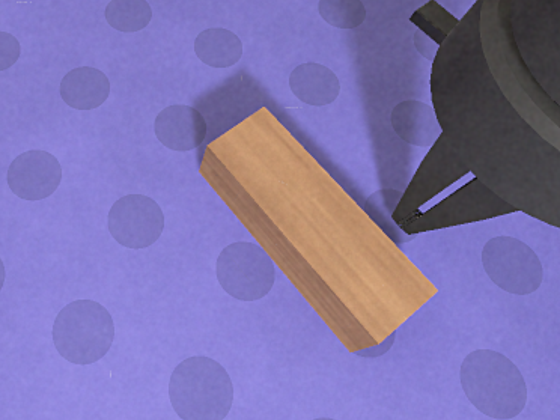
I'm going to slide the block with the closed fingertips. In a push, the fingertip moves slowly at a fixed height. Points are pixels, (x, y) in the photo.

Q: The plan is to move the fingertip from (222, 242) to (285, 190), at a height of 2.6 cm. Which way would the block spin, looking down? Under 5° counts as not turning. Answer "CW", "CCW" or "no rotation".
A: CW
